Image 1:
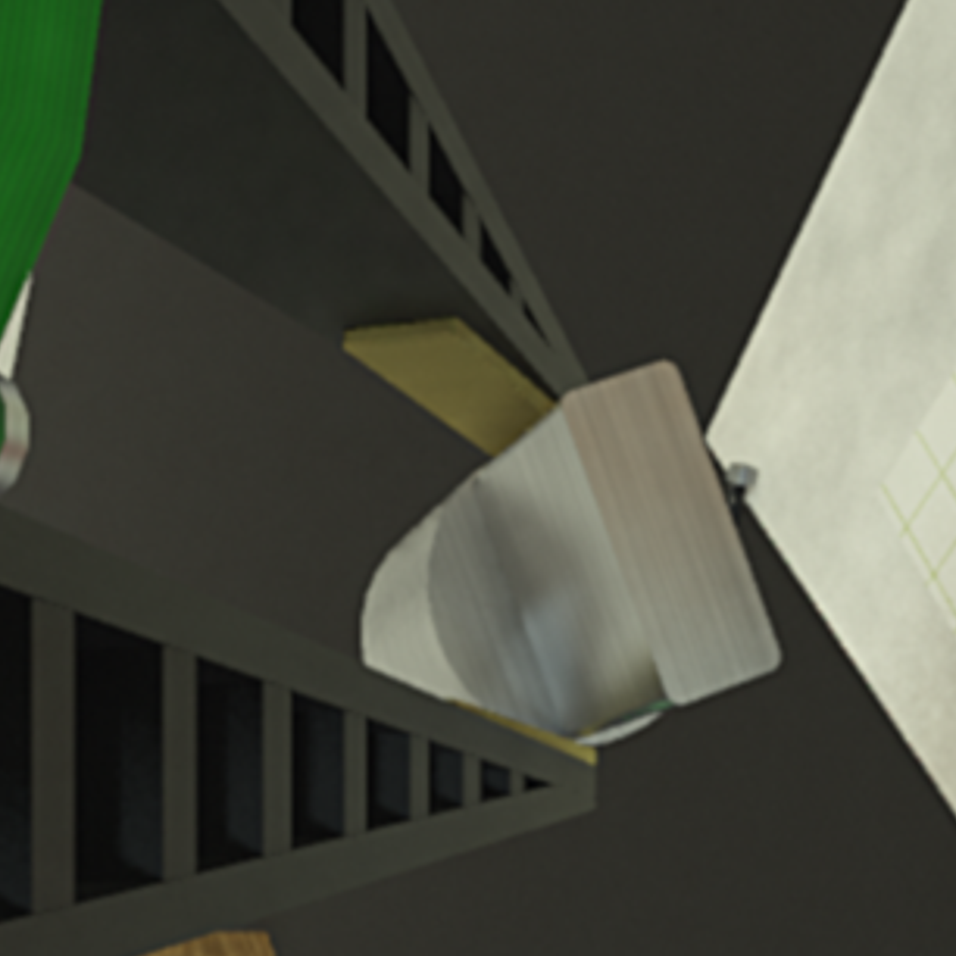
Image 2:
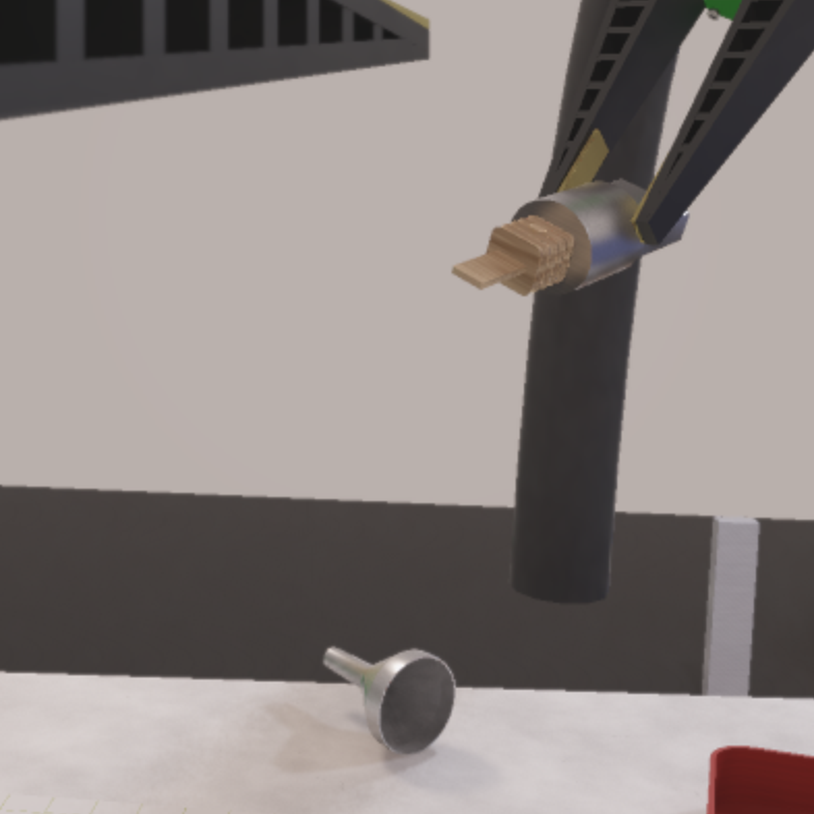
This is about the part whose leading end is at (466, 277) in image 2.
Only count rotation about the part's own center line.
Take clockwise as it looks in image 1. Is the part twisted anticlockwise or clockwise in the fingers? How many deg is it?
Anticlockwise, 22°
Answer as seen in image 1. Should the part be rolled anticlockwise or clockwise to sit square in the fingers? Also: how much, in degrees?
Clockwise, 22°
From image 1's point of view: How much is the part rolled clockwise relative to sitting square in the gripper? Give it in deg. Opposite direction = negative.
-22
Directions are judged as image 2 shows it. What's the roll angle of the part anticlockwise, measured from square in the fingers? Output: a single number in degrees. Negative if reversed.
-22
